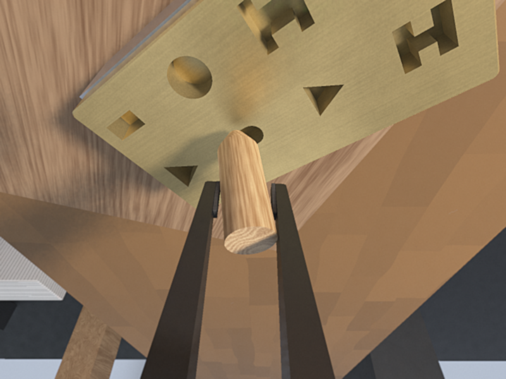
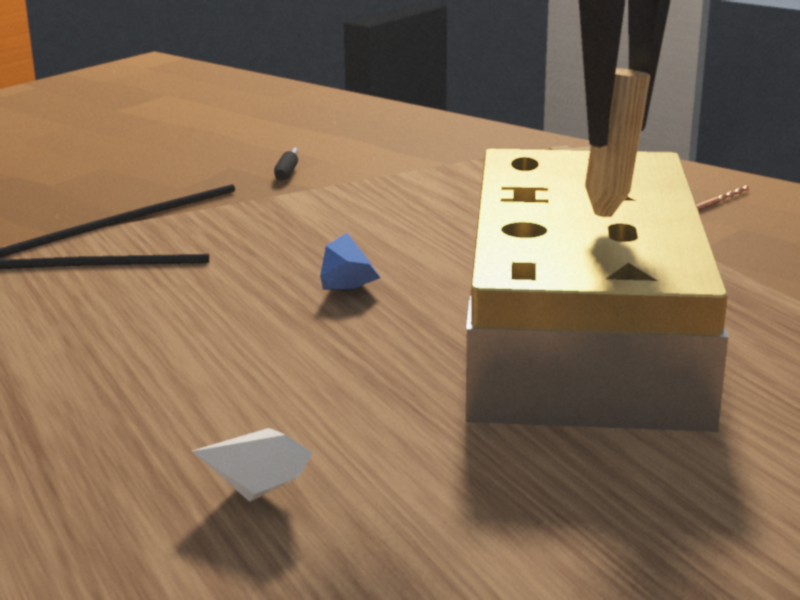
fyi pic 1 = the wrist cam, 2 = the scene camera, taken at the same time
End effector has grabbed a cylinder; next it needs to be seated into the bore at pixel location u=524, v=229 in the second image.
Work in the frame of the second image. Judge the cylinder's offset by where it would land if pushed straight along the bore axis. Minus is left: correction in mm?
-31 mm

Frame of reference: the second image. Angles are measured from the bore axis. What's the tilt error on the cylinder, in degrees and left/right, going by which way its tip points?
6° left

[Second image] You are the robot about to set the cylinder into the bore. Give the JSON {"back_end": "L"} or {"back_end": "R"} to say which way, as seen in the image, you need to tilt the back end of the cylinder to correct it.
{"back_end": "L"}

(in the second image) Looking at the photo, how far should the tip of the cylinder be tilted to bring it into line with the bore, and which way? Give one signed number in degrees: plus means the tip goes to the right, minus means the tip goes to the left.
6°

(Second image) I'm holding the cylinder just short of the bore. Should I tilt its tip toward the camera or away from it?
Away from the camera.
